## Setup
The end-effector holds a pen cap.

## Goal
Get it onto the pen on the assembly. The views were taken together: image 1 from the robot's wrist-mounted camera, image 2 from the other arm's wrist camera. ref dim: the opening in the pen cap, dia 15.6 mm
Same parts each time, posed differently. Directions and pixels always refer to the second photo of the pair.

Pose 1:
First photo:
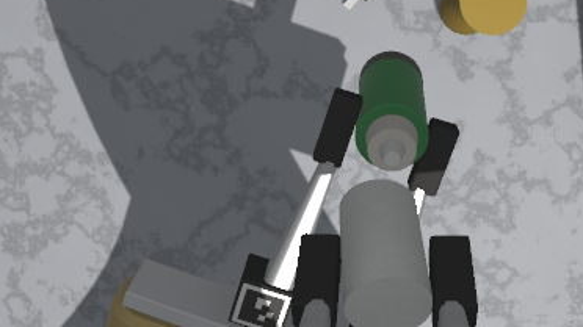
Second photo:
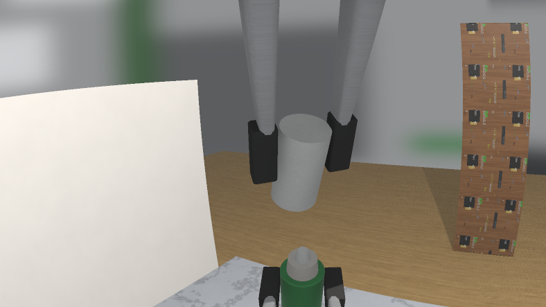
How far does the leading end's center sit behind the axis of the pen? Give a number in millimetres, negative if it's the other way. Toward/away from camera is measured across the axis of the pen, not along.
0.8

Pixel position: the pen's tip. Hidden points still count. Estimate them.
(302, 249)

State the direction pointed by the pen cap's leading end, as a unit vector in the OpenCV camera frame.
[-0.14, 0.81, 0.57]

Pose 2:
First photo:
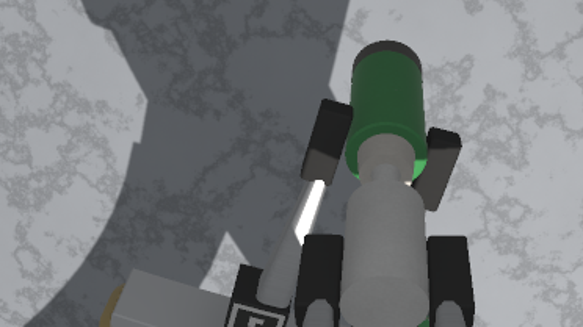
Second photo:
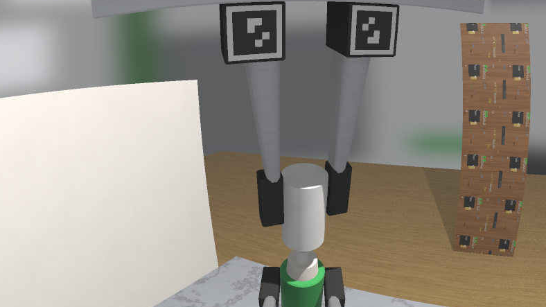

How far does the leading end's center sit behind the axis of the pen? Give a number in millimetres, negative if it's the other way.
0.0

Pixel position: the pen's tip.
(302, 249)

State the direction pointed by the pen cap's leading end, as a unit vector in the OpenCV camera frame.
[-0.02, 0.89, 0.46]

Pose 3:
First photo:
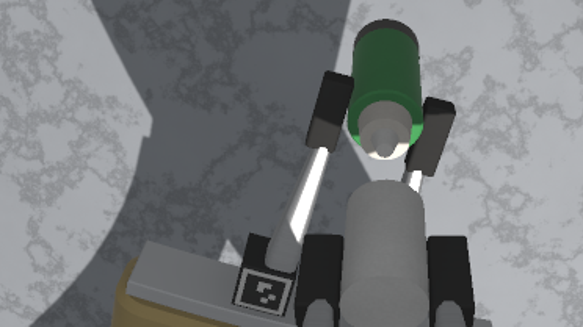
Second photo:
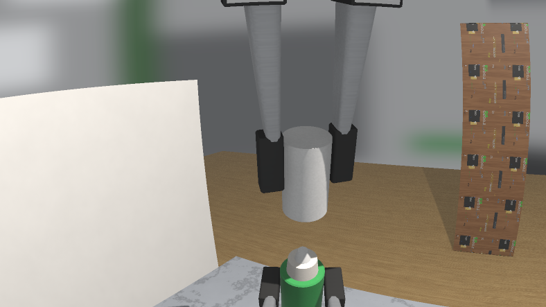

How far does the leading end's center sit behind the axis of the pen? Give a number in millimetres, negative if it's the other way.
0.0

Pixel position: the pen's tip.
(302, 249)

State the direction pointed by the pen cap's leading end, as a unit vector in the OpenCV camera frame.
[-0.02, 0.88, 0.47]
